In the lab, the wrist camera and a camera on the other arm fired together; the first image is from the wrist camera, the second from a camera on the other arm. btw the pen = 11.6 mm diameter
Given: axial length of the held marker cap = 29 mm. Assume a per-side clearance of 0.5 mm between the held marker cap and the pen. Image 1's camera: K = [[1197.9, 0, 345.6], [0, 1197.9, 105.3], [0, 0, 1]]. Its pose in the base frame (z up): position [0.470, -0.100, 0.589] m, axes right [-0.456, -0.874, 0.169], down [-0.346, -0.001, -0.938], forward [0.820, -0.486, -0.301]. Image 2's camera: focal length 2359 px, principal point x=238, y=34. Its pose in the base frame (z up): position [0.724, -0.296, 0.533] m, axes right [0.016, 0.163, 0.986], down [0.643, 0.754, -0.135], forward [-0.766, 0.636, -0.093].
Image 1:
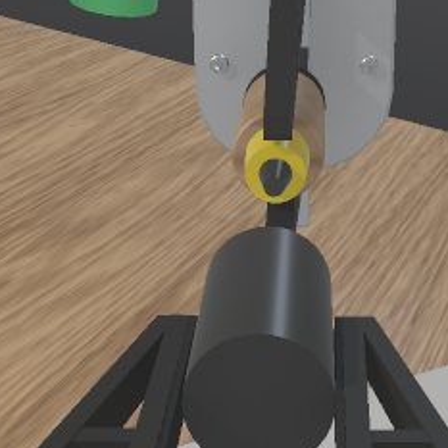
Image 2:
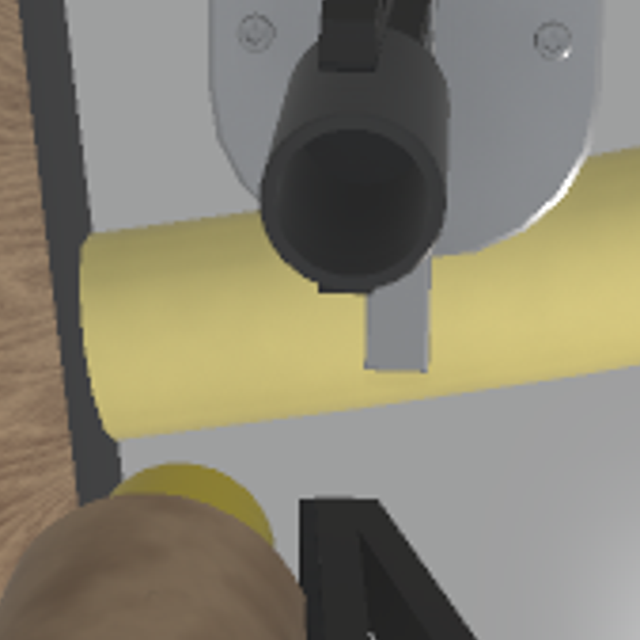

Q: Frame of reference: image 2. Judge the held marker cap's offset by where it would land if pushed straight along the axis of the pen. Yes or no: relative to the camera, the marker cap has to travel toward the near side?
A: No
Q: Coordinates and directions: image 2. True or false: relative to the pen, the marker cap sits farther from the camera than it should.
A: False
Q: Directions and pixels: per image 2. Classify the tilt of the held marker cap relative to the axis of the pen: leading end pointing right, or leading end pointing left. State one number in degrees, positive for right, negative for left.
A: 1
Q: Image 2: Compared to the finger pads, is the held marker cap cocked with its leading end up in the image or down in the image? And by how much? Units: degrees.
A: down, 1°
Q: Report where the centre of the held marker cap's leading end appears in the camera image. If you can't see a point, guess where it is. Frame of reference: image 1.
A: x=268, y=283
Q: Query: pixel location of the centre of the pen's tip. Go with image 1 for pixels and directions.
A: x=273, y=187
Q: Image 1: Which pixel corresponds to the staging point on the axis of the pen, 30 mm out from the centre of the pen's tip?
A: x=265, y=255
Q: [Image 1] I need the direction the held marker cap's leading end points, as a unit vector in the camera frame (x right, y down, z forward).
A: [-0.03, -0.27, 0.96]
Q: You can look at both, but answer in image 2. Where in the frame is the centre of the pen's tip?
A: x=199, y=496
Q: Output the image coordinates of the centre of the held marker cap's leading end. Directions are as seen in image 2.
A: x=352, y=203
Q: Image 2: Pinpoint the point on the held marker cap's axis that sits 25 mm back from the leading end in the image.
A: x=365, y=116
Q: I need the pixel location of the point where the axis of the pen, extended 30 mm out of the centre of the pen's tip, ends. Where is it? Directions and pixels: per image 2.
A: x=253, y=319
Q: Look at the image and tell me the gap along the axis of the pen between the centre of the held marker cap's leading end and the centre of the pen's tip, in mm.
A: 53.0 mm
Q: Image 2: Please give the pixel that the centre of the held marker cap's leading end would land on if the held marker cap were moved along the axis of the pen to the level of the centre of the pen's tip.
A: x=292, y=477
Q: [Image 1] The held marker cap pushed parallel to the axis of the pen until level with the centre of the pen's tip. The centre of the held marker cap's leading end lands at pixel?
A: x=283, y=155
